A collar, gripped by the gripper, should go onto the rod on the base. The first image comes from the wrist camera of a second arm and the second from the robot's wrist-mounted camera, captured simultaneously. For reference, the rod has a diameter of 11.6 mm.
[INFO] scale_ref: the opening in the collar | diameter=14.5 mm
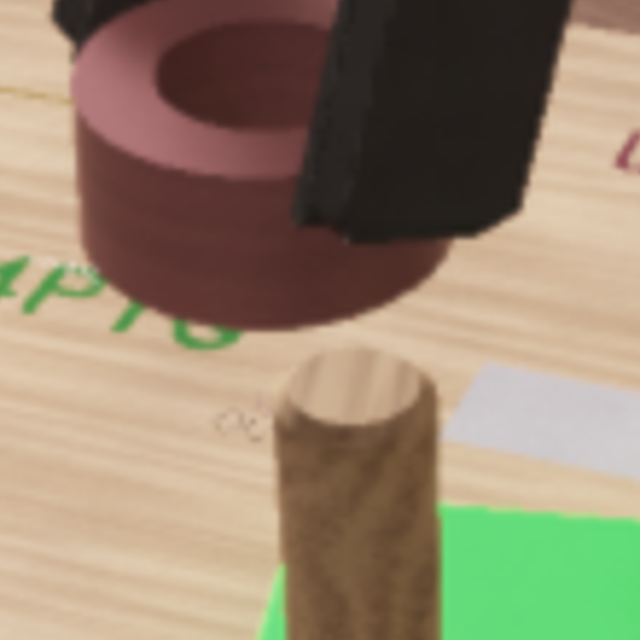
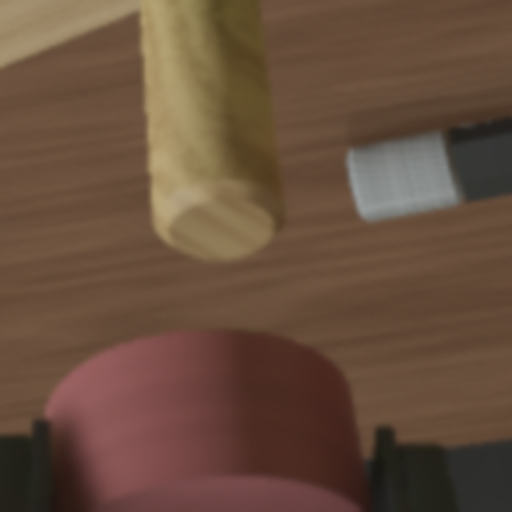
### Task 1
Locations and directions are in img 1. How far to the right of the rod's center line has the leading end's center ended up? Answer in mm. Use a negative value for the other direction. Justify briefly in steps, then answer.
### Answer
Leading end at (267, 225), rod at (354, 384)
Gap along the axis ≈ 13.6 mm
Pushed straight on, it lands at (276, 391)
Its miss has a component of 77.8 px left
Scale that way ≈ 14.34 px/mm
Offset = 77.8 / 14.34 = 5.4 mm
Answer: -5.4
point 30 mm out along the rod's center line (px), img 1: (339, 6)
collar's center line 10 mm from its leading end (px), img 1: (264, 98)
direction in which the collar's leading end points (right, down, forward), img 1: [0.02, 0.87, 0.50]
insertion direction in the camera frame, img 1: [0.04, 0.87, 0.49]
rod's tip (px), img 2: (221, 230)
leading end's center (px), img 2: (198, 409)
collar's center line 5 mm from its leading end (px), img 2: (204, 468)
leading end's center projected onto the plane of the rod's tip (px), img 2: (187, 260)
